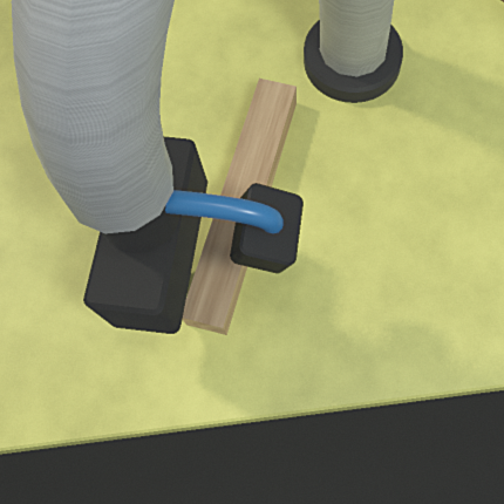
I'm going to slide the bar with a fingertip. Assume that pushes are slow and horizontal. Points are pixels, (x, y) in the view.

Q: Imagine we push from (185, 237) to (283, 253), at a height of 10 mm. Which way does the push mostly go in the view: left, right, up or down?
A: right

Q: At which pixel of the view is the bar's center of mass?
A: (243, 200)

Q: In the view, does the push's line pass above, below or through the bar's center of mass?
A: Below it

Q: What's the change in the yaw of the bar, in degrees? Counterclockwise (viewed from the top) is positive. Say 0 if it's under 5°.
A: 34
